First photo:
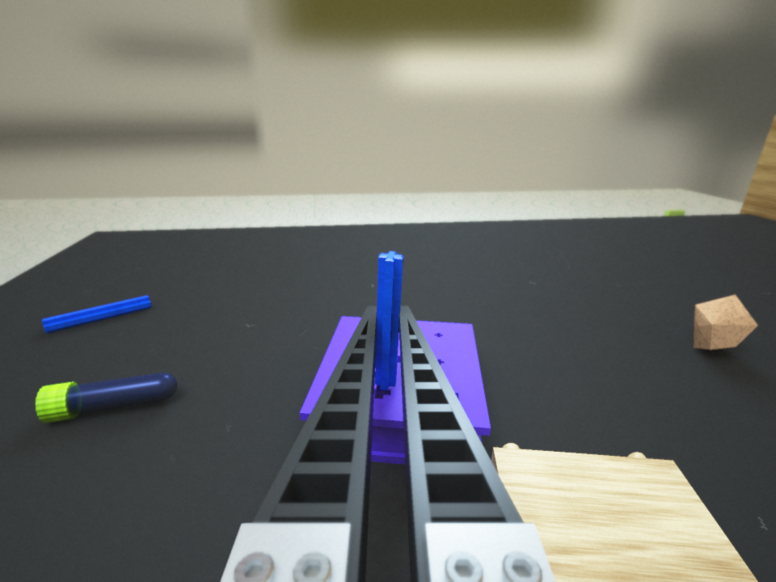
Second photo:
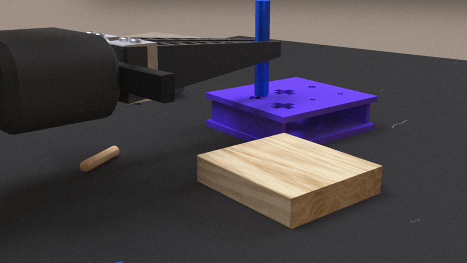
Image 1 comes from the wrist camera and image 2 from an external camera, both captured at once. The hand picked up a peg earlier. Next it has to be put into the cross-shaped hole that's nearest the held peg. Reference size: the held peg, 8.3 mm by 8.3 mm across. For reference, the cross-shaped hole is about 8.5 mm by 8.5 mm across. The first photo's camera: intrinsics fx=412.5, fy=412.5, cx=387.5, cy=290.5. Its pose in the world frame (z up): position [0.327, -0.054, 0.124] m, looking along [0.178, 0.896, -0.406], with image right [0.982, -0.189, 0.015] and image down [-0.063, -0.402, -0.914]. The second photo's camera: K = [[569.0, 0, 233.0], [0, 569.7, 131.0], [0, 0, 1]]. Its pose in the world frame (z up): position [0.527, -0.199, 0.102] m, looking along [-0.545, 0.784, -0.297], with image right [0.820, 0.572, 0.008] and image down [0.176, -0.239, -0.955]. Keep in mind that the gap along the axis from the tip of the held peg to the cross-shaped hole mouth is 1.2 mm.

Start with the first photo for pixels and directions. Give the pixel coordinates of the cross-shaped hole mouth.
(379, 391)
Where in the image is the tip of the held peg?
(385, 384)
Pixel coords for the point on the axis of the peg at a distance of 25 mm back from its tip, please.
(387, 331)
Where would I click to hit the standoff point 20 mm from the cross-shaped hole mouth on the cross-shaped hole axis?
(380, 348)
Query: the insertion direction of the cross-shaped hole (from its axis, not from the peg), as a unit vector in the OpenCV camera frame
[-0.01, 0.91, 0.41]
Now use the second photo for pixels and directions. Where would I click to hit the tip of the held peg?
(261, 95)
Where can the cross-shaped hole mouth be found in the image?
(255, 97)
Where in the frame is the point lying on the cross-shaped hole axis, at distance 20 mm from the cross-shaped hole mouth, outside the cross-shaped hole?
(255, 63)
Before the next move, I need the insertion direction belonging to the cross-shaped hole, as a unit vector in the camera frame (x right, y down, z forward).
[-0.01, 0.95, 0.30]
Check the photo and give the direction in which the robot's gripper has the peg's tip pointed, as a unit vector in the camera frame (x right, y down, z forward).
[0.00, 0.94, 0.34]
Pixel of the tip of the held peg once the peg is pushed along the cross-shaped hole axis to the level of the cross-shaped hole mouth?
(261, 97)
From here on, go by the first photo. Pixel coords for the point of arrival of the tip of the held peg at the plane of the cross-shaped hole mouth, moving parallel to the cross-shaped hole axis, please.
(385, 386)
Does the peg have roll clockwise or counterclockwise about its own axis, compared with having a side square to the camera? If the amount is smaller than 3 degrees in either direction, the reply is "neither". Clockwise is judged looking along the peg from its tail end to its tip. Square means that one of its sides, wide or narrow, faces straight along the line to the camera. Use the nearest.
Clockwise
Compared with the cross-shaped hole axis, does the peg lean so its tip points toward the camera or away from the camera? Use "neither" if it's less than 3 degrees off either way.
neither
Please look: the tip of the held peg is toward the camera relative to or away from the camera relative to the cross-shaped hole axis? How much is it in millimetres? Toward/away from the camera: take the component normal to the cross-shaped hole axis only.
3.0 mm away
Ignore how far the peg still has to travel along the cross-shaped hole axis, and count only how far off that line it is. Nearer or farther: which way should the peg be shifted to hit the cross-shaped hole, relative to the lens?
Nearer
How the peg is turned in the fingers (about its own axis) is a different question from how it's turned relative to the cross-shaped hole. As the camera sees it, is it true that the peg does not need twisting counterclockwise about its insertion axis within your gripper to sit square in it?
No
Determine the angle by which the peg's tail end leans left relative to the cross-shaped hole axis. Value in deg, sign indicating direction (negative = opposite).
-1.3
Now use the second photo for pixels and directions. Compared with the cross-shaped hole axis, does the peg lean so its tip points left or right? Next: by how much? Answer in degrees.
0.5 degrees right
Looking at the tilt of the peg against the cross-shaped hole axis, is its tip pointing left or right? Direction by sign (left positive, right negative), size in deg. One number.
-0.5
